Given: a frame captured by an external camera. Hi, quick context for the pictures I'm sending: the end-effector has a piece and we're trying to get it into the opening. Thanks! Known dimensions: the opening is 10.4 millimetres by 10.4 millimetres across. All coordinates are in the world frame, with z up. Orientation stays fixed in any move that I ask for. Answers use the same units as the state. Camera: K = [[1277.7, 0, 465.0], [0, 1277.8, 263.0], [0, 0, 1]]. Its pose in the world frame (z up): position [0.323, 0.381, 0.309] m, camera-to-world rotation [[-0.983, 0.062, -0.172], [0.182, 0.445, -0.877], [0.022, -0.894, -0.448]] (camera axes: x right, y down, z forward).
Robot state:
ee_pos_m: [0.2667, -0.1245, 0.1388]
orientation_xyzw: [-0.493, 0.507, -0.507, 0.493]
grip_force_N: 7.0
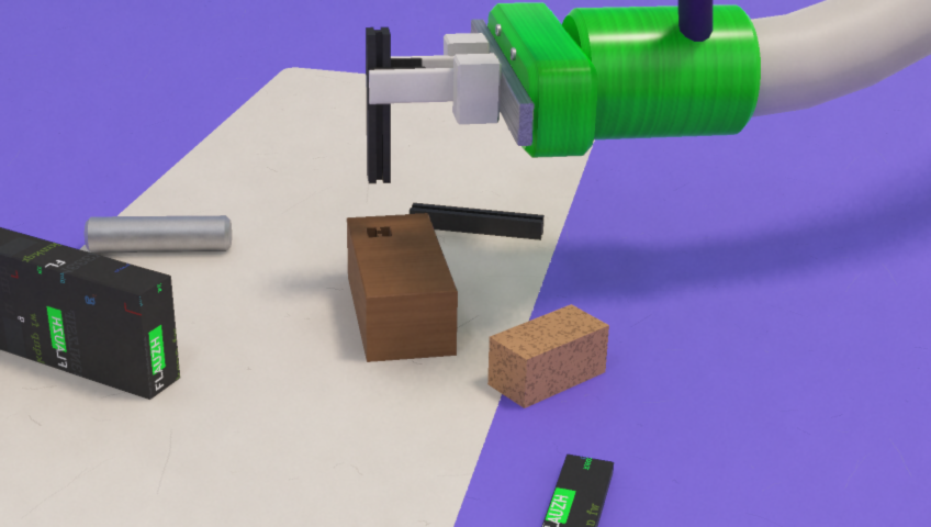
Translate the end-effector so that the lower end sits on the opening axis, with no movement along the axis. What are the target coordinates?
[0.2667, -0.1245, 0.1388]
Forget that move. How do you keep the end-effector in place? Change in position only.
[0.0000, 0.0000, 0.0000]
